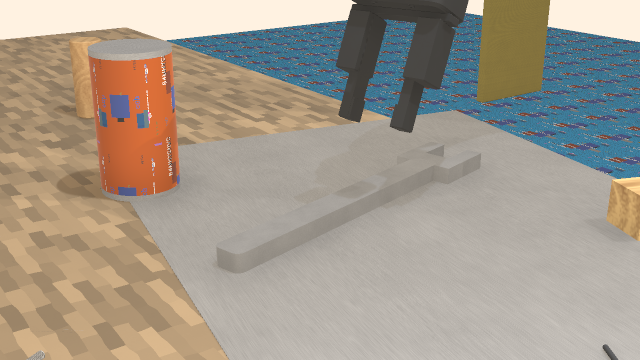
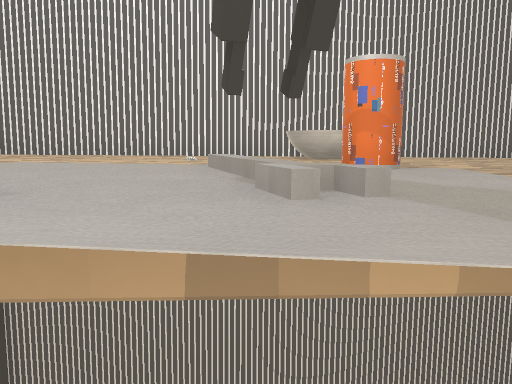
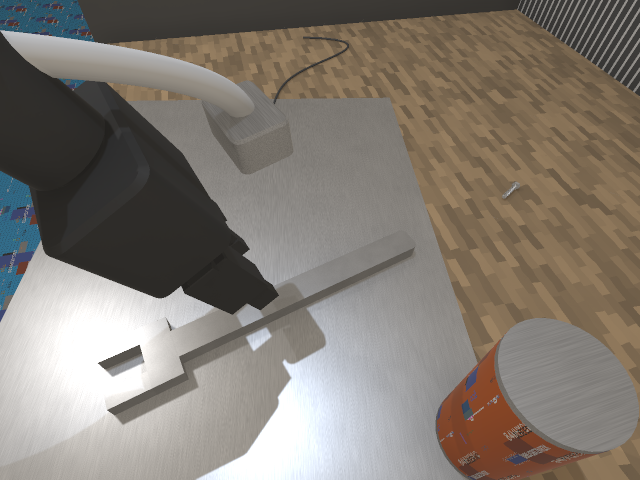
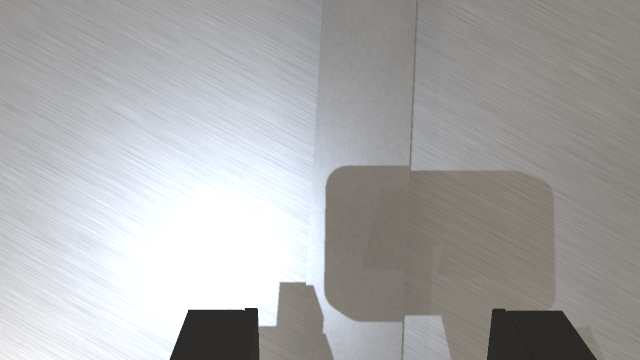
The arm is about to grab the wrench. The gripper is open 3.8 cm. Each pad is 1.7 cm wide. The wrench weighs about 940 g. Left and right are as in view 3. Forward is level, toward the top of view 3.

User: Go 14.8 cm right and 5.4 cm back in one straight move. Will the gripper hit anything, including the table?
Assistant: Yes
